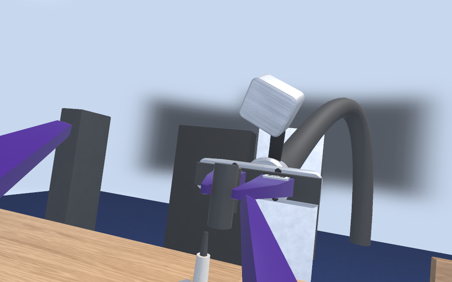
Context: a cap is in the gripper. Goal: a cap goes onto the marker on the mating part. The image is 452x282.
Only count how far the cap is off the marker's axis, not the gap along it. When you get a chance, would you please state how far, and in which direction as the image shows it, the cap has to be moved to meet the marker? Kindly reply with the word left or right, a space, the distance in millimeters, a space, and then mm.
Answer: left 6.0 mm
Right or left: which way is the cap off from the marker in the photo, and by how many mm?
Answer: Right, 6.0 mm
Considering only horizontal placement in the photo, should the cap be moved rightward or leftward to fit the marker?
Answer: It should be moved leftward.
